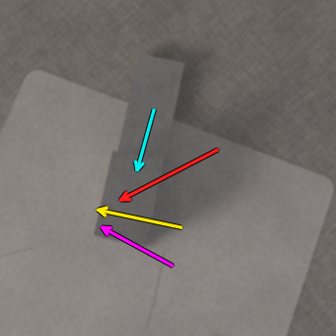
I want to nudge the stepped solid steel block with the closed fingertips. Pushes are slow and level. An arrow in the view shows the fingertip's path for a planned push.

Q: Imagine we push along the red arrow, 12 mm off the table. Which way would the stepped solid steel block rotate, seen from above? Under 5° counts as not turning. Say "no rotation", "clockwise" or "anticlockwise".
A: clockwise
